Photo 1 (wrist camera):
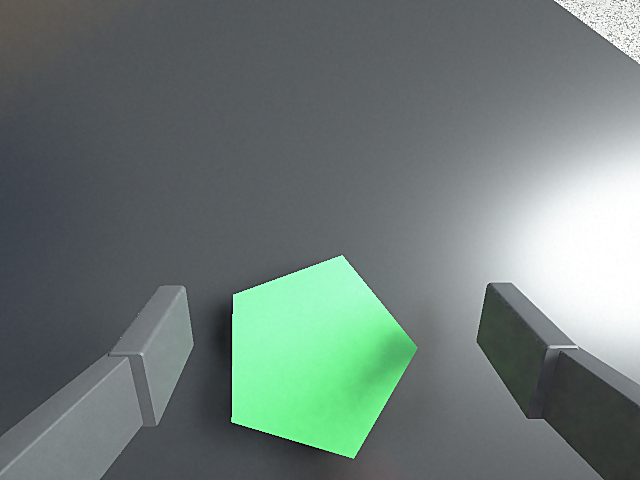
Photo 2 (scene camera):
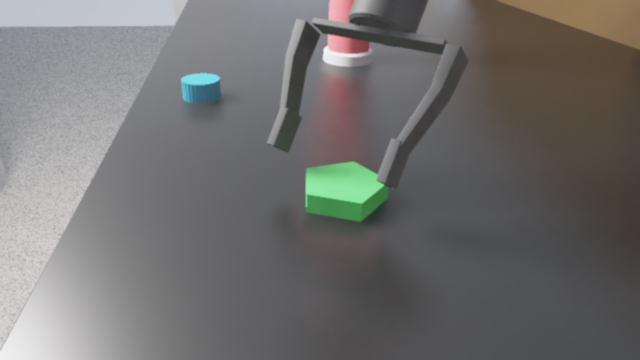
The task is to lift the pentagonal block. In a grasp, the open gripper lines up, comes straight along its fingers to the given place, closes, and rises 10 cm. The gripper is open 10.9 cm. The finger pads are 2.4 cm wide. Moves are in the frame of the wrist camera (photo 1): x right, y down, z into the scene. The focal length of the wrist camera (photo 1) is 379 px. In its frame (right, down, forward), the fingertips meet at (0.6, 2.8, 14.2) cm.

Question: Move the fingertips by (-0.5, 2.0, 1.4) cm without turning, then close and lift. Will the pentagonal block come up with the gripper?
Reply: No

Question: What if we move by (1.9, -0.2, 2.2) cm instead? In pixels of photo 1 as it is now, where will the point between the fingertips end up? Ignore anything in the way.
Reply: (378, 299)

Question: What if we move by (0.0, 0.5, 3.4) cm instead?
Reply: (333, 310)
